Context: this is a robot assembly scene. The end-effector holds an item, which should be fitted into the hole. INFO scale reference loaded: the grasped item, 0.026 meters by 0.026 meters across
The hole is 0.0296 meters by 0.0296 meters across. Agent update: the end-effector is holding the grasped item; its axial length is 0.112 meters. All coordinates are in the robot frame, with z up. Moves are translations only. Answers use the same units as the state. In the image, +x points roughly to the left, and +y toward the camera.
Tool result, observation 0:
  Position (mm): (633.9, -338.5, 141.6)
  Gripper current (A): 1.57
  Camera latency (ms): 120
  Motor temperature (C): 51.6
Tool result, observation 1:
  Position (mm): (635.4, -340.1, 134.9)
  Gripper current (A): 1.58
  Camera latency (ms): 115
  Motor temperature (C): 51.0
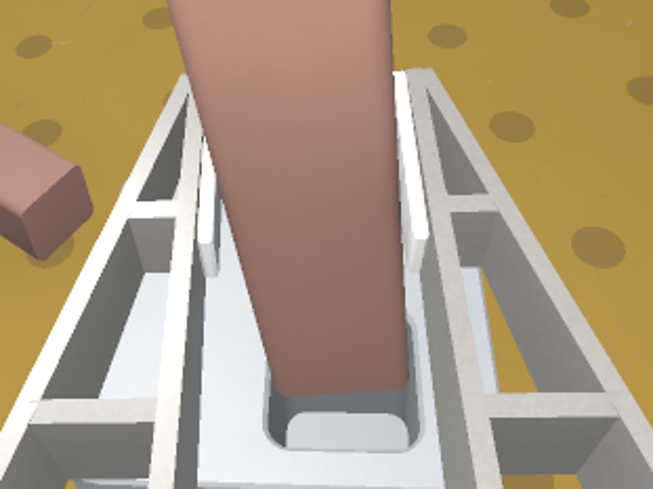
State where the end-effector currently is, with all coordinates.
(635.4, -340.1, 134.9)
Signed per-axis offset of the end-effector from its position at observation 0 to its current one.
(1.5, -1.6, -6.7)
